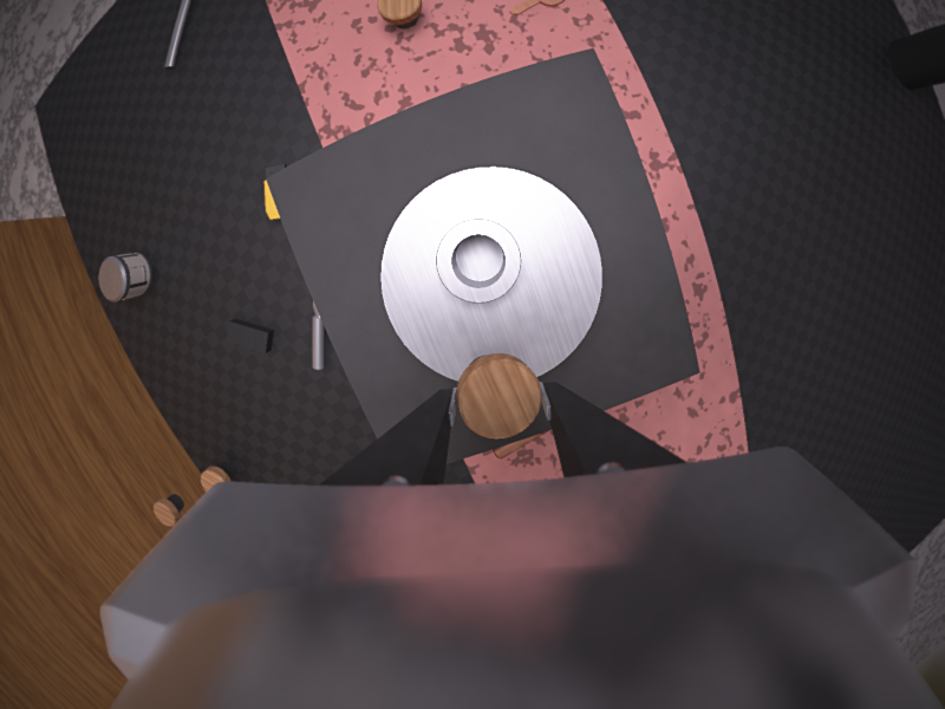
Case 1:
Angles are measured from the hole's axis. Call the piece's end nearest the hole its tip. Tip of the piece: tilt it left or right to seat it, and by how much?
Right by 10°
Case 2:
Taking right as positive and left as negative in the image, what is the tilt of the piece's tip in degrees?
-10°
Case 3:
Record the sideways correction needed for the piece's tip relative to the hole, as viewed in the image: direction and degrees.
Right, 10°
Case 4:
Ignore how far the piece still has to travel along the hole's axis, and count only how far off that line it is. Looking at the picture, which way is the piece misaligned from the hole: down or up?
Down
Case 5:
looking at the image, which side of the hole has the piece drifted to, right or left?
right
